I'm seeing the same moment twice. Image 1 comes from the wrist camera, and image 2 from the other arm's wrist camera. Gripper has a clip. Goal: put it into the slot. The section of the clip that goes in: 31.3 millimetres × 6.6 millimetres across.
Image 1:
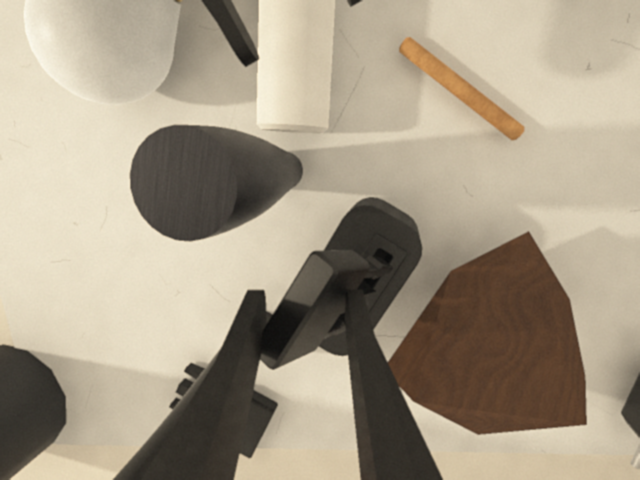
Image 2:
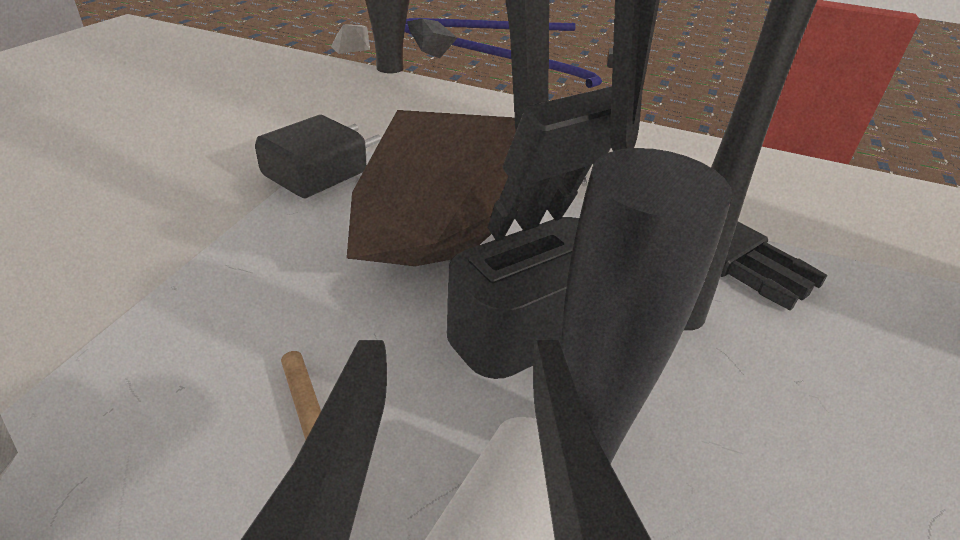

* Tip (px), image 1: (366, 292)
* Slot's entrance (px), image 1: (365, 283)
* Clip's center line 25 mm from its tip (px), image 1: (338, 299)
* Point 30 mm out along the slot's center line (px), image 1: (358, 310)
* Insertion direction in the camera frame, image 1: [0.19, -0.20, 0.96]
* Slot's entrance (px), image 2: (525, 251)
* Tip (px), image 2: (525, 222)
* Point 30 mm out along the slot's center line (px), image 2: (534, 178)
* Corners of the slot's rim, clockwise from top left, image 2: (482, 259), (553, 234), (565, 244), (494, 271)
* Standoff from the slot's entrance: 12.6 mm
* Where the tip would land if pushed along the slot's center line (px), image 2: (521, 251)
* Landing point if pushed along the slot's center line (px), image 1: (368, 282)
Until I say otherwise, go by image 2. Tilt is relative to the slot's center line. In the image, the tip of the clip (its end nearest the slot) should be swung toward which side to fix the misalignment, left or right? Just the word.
right
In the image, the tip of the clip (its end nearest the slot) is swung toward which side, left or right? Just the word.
left
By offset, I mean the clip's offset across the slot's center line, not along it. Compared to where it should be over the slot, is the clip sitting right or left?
left
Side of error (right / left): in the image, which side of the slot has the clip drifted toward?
Left
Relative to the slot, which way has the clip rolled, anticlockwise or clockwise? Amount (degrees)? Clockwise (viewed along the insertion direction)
1.0° clockwise
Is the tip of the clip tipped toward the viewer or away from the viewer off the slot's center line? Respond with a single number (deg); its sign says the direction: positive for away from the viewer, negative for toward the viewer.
16.4
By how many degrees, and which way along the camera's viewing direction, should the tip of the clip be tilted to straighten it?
16.4° toward the camera
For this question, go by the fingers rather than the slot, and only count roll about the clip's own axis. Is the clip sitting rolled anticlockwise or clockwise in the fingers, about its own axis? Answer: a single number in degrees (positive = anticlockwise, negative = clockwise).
-35.0
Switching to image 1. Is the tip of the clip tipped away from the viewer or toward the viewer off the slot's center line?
Away
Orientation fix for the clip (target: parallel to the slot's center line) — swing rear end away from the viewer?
Yes
